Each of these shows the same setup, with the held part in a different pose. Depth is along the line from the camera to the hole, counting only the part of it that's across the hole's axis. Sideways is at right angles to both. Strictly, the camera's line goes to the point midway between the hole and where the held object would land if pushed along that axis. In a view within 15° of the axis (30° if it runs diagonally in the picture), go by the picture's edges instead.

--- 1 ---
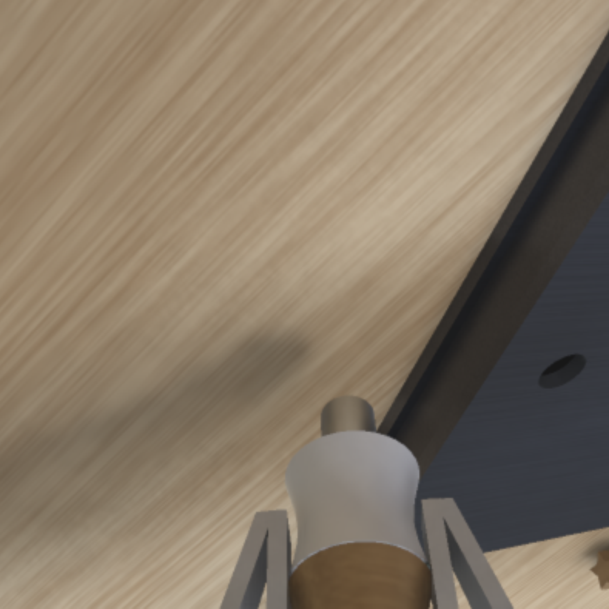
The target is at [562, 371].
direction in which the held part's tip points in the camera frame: [-0.03, -0.52, 0.85]

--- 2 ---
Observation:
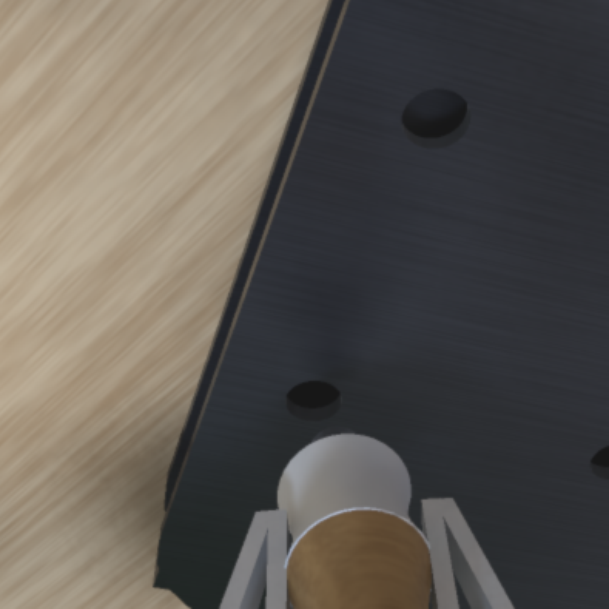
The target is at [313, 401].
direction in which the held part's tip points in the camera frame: [-0.08, -0.25, 0.97]

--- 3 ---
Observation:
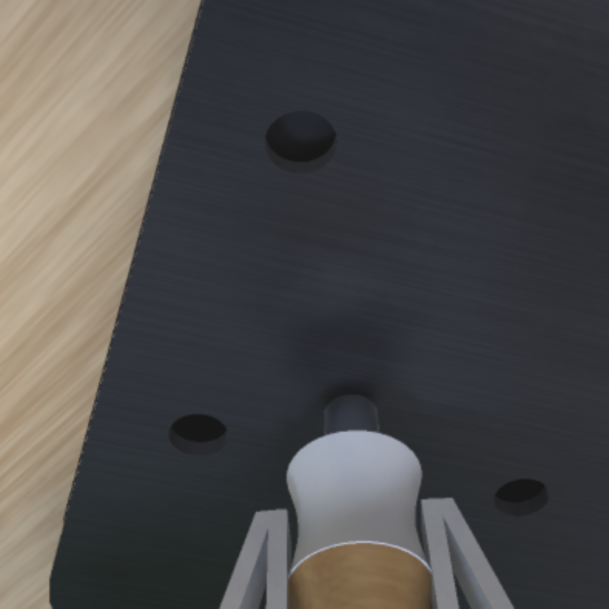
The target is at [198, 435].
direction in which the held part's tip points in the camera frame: [-0.01, -0.53, 0.85]

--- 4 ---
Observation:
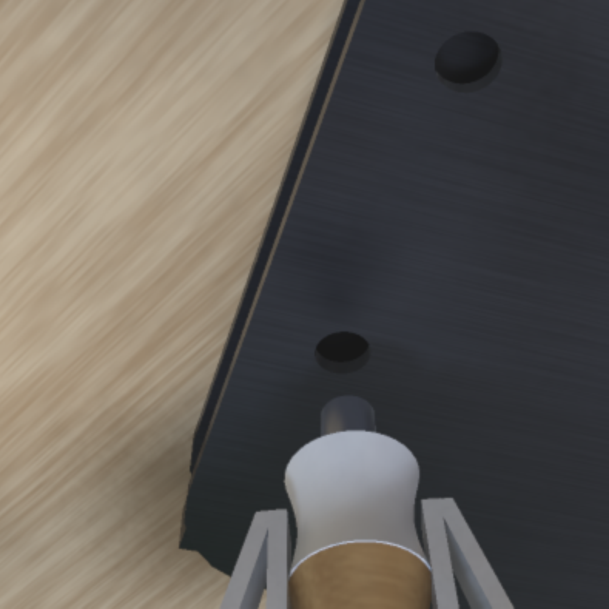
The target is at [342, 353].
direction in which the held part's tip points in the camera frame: [-0.03, -0.52, 0.85]

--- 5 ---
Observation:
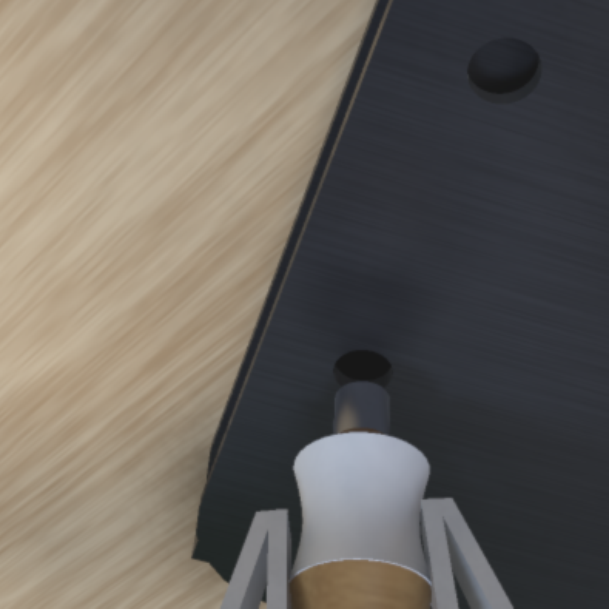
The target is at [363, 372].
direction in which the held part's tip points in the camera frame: [0.04, -0.67, 0.74]

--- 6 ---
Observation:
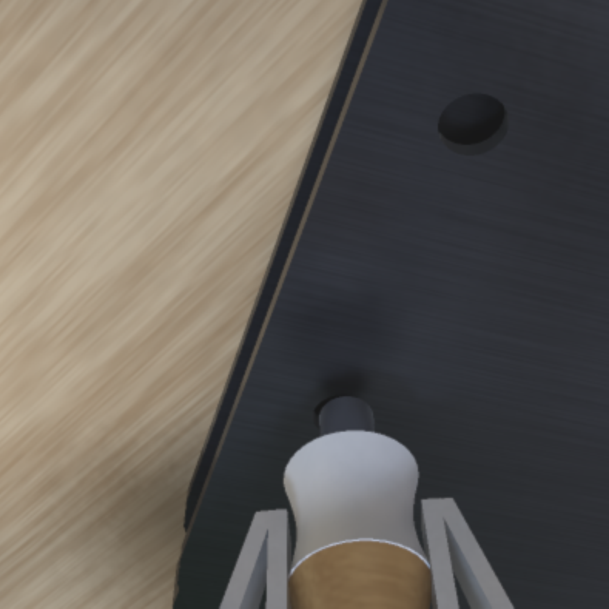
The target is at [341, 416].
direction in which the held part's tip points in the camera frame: [-0.04, -0.52, 0.86]

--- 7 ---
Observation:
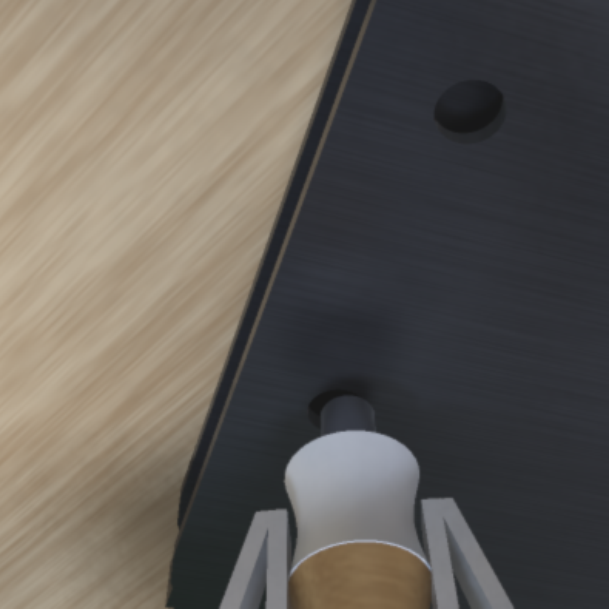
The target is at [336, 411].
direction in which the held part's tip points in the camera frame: [-0.03, -0.52, 0.85]

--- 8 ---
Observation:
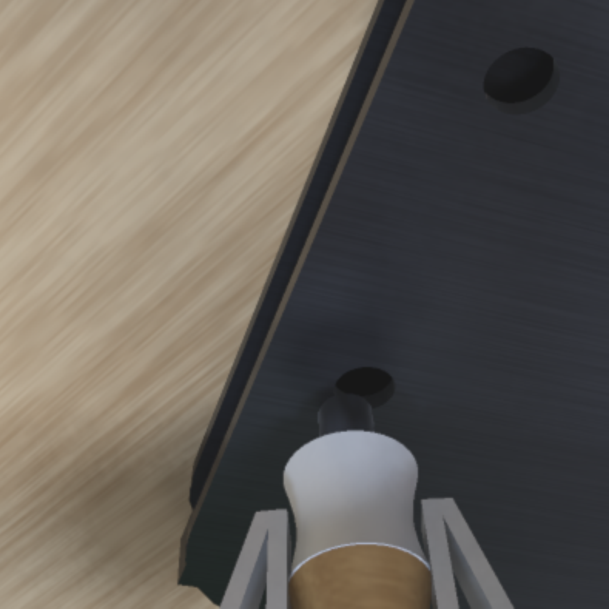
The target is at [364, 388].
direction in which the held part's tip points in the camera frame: [-0.04, -0.54, 0.84]
